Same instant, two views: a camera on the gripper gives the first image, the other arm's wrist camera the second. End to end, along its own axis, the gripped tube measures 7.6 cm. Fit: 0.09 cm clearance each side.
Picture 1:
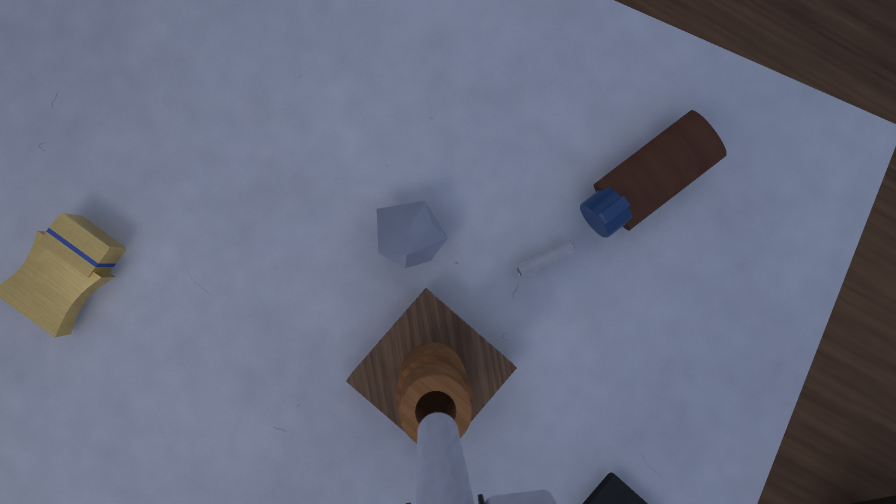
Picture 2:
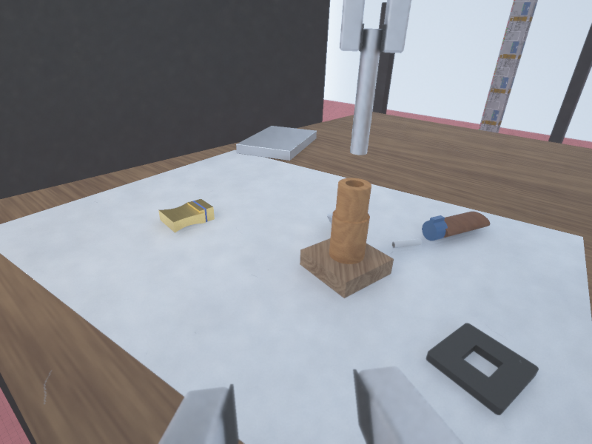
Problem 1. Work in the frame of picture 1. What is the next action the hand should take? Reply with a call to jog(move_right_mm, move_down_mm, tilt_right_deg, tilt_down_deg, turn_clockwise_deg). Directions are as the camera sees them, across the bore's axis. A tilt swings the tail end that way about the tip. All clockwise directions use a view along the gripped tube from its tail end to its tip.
jog(0.0, 0.0, 0, 0, 0)
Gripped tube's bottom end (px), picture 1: (437, 432)
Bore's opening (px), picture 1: (435, 411)
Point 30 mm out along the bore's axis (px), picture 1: (438, 440)
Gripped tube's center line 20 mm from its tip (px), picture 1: (440, 456)
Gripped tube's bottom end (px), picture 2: (358, 152)
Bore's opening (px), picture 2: (354, 183)
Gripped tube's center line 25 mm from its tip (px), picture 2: (362, 115)
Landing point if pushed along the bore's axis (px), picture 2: (354, 183)
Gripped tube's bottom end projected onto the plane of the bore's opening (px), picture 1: (435, 411)
